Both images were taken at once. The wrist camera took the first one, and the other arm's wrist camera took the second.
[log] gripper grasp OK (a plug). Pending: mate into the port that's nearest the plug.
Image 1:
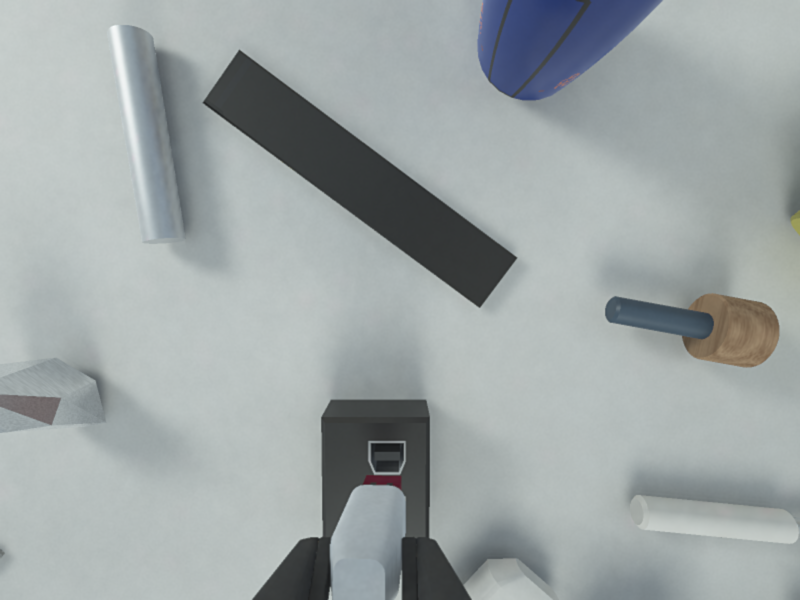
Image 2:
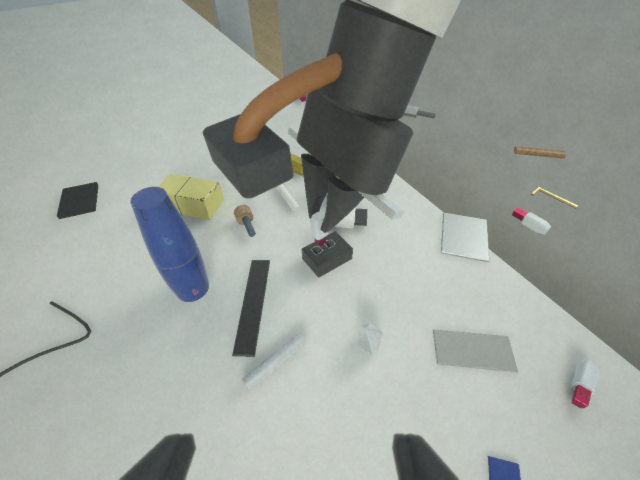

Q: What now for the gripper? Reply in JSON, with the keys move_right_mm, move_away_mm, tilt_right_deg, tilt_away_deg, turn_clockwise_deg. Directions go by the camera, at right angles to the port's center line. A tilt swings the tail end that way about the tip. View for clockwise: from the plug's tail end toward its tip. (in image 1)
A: {"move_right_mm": 0.2, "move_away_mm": -3.9, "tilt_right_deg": 4, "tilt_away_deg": 6, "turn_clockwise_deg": 0}
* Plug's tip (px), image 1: (384, 491)
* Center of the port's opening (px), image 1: (387, 457)
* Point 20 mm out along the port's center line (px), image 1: (384, 500)
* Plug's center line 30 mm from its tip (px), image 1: (364, 566)
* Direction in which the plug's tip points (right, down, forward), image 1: [0.07, 0.05, 1.00]
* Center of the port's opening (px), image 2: (316, 250)
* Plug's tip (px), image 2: (320, 241)
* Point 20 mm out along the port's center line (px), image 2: (316, 234)
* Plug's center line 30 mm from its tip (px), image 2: (318, 220)
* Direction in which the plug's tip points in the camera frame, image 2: [0.06, 0.58, 0.81]
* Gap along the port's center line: 9 mm
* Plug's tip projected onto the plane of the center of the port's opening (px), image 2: (320, 248)
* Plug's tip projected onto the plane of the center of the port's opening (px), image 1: (385, 472)
